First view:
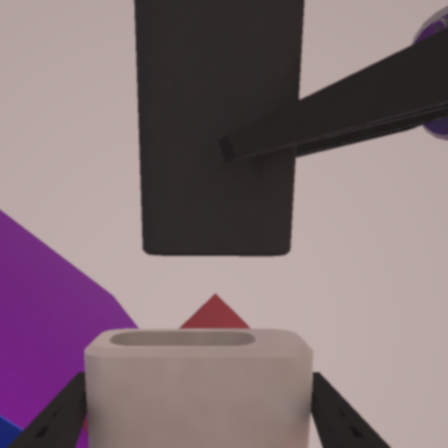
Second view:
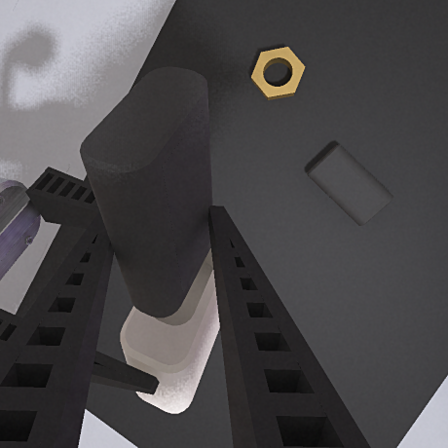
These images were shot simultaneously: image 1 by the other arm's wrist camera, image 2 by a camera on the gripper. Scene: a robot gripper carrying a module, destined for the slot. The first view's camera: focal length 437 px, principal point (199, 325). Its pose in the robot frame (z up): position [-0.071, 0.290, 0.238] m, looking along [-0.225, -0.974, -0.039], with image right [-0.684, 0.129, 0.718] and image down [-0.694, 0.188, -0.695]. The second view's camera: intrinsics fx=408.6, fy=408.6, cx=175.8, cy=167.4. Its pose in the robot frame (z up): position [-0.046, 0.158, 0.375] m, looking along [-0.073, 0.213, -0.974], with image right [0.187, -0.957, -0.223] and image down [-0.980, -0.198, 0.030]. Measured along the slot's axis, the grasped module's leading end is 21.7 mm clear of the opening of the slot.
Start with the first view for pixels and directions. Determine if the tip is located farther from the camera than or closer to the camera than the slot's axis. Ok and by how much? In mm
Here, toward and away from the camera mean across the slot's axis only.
0 mm
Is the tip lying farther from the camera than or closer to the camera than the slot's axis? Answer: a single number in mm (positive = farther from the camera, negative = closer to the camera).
0
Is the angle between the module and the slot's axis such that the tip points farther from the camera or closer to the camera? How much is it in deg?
farther, 5°
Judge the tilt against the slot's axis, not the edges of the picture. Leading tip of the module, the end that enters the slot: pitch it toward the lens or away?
Toward the lens
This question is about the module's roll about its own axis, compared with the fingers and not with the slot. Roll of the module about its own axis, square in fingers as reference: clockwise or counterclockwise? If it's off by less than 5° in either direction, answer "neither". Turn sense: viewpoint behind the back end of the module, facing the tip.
clockwise
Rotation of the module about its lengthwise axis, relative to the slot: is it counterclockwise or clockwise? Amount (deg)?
clockwise, 2°
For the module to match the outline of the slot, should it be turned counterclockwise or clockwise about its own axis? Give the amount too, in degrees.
counterclockwise, 2°
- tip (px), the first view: (216, 253)
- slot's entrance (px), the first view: (182, 338)
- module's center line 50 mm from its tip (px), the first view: (218, 24)
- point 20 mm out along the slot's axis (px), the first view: (182, 260)
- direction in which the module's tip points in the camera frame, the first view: [0.00, 0.96, 0.27]
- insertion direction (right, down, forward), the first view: [0.00, 0.98, 0.19]
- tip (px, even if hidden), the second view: (174, 265)
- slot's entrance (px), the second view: (184, 276)
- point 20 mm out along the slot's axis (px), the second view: (184, 247)
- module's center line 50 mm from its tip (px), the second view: (154, 149)
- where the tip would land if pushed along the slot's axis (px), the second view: (175, 296)
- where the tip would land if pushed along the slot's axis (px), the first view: (215, 337)
